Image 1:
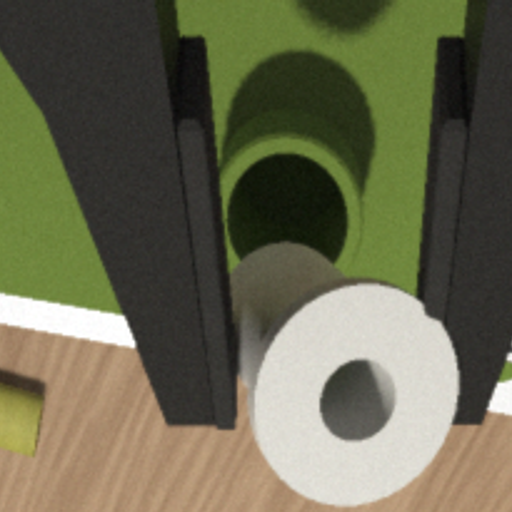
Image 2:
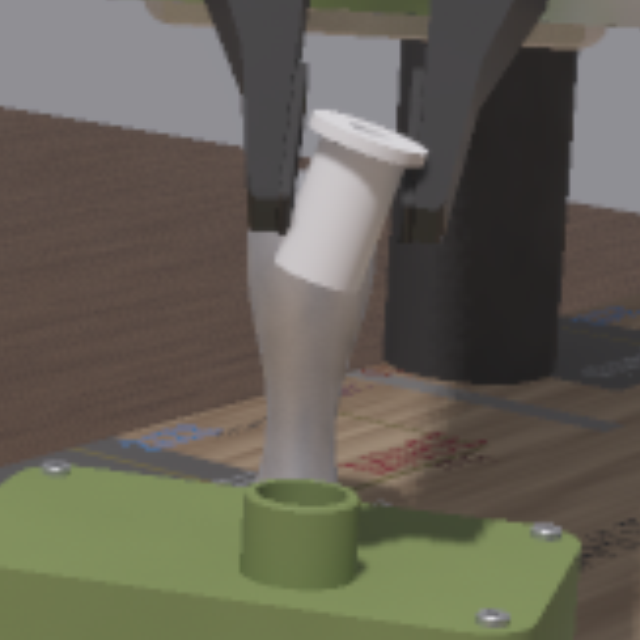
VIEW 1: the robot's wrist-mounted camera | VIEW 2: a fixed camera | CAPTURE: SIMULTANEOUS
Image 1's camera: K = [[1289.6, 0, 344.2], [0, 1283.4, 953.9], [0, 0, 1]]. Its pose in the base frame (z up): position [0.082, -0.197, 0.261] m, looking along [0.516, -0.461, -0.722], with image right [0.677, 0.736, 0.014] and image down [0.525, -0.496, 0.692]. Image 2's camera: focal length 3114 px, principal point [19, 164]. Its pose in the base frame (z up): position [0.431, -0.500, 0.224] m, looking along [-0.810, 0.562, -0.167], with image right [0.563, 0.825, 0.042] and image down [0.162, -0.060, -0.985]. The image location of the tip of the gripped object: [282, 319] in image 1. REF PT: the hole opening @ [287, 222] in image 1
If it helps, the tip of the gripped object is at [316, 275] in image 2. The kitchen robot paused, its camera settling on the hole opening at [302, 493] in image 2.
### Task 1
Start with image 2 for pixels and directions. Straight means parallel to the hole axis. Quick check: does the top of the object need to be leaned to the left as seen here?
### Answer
Yes.

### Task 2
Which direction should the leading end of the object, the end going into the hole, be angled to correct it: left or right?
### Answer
right
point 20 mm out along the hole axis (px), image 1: [283, 281]
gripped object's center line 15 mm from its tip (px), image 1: [333, 374]
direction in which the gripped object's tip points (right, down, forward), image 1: [-0.30, -0.64, 0.70]
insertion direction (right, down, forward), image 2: [-0.04, 0.99, 0.17]
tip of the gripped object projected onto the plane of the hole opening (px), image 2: [303, 493]
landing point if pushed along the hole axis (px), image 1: [288, 221]
